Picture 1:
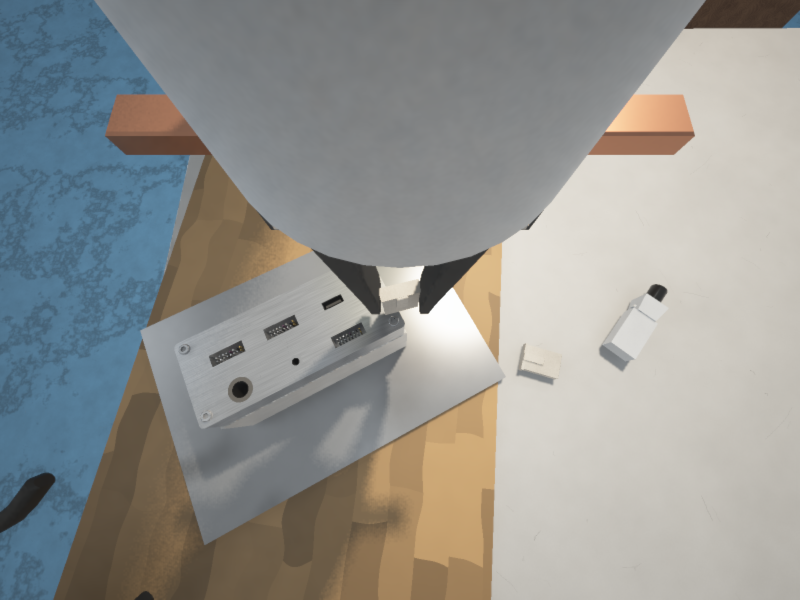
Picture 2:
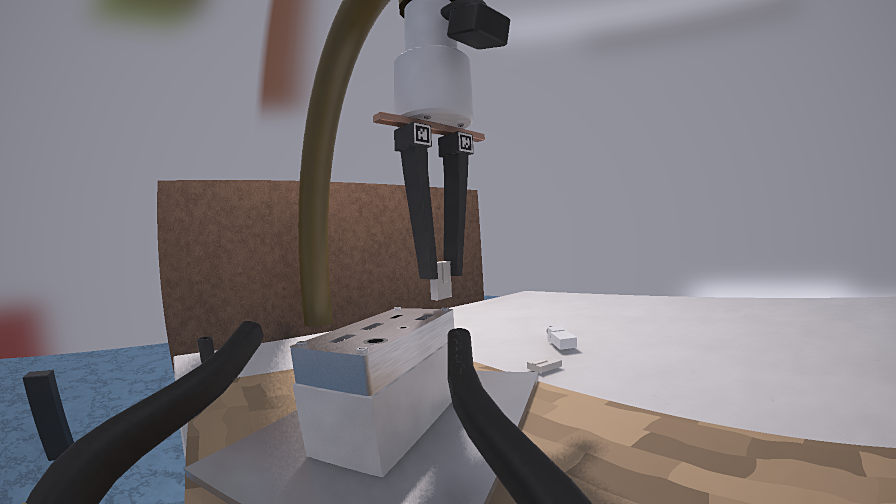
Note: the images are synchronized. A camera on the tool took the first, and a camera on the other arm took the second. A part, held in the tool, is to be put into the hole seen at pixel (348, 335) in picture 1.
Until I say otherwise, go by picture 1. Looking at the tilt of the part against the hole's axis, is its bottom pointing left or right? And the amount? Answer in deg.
0°
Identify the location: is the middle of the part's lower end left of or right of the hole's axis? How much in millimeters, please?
right, 30 mm
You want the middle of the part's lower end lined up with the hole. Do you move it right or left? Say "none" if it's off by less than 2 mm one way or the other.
left
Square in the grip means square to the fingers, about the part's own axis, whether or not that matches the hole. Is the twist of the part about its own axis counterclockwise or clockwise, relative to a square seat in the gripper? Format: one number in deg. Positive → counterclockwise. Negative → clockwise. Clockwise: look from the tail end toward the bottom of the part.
+15
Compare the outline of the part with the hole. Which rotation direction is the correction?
Counterclockwise
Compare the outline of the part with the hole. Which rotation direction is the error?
Clockwise
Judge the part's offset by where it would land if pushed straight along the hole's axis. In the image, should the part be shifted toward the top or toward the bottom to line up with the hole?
Toward the bottom
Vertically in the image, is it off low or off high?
High
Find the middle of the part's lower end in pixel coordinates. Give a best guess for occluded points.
[400, 305]
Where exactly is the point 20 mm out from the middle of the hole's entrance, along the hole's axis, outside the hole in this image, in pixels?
[342, 327]
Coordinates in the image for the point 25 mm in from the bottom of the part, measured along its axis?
[400, 292]
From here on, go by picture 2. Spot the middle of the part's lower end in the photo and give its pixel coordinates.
[441, 298]
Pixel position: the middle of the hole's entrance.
[424, 317]
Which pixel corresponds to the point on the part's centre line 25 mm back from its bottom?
[440, 266]
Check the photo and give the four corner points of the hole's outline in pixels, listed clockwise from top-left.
[413, 320], [425, 314], [434, 314], [423, 320]
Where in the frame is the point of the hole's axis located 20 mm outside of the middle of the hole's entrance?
[422, 288]
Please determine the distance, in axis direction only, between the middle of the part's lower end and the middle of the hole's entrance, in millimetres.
8 mm
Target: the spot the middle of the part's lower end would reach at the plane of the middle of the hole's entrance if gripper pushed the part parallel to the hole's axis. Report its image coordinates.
[442, 308]
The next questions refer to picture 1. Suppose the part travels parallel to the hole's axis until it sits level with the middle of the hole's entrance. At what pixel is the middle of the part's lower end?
[400, 309]
